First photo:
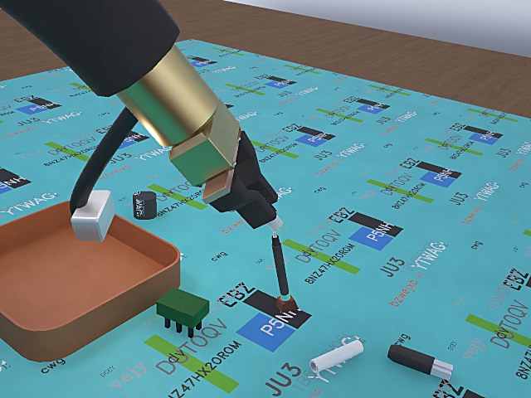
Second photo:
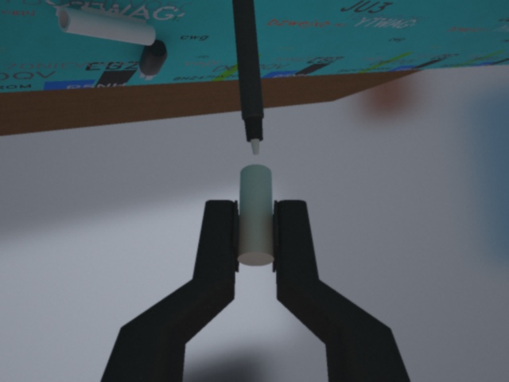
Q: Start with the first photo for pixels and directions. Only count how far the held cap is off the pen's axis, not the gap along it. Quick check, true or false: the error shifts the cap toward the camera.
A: True
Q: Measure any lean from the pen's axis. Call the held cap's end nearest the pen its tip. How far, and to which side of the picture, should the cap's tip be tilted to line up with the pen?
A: 26° to the left
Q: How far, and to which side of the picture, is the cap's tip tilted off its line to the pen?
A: 26° to the right
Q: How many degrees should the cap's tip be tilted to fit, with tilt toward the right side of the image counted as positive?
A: -26°
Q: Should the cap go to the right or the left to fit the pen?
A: It should go to the left.
